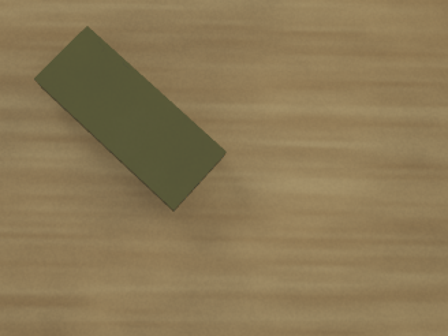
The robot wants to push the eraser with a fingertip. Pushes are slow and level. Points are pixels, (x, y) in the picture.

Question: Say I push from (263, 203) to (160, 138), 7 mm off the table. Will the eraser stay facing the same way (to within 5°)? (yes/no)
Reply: yes
